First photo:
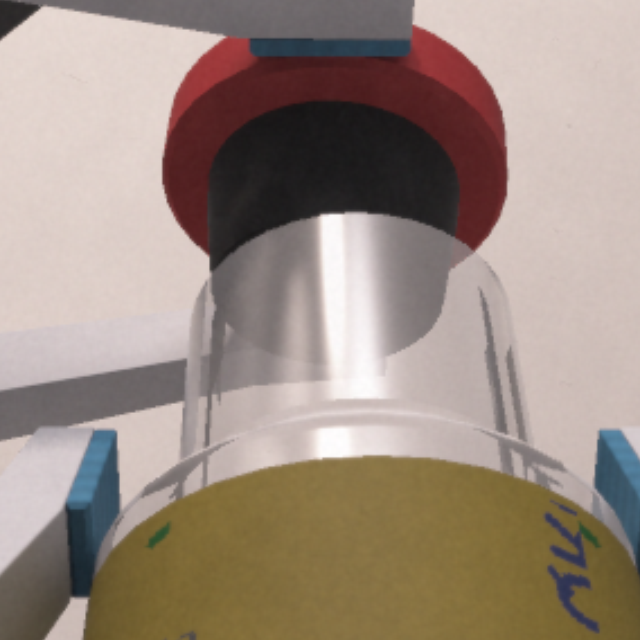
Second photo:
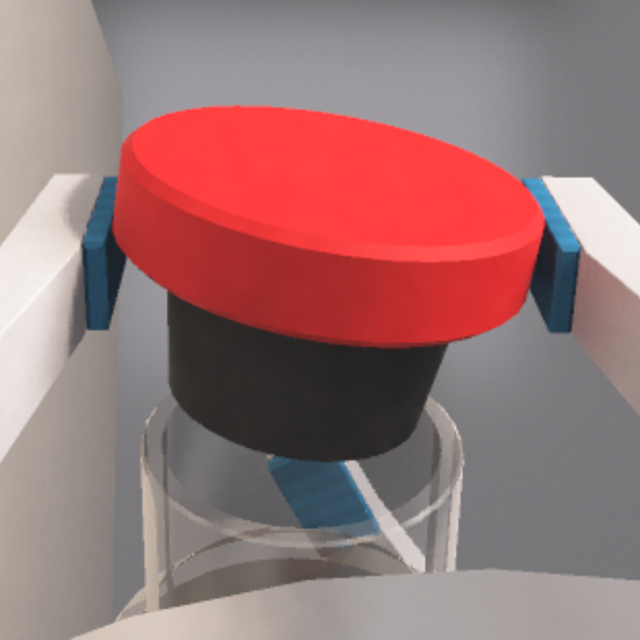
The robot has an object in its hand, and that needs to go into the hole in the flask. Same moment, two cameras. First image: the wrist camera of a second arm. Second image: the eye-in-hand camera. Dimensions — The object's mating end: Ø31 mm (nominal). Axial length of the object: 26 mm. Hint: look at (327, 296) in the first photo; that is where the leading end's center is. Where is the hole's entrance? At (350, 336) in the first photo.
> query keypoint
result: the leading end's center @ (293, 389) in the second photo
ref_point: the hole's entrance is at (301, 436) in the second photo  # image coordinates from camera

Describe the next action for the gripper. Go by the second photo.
Swing the object's rear end 8° to the left and 4° toward the viewer, pivoting on its leading end. Move the object 0.9 mm to the right and 2.5 mm away from the viewer. Then slide it straight in.
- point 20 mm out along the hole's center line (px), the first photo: (345, 222)
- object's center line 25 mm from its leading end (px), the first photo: (336, 146)
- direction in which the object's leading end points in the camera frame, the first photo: [-0.06, 0.82, -0.57]
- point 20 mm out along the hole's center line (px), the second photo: (304, 278)
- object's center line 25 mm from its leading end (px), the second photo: (331, 174)
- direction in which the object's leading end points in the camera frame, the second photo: [-0.15, 0.95, 0.29]
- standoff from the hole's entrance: 7.7 mm
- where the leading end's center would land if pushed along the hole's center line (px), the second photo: (292, 449)
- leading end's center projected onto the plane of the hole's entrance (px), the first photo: (328, 342)
